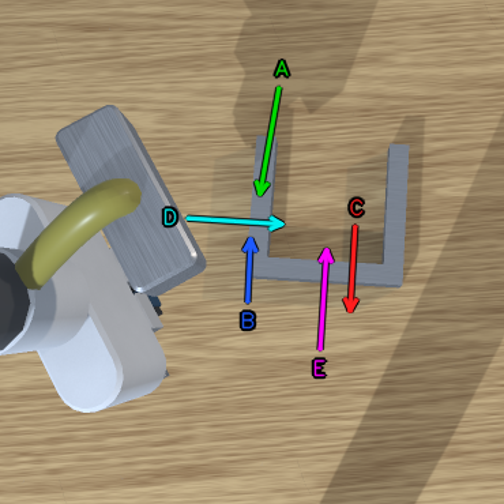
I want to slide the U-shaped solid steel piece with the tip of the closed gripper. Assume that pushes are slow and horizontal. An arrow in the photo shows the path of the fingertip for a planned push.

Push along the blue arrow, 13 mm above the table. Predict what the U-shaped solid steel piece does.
It slides, and turns clockwise by about 25° (seen from above).
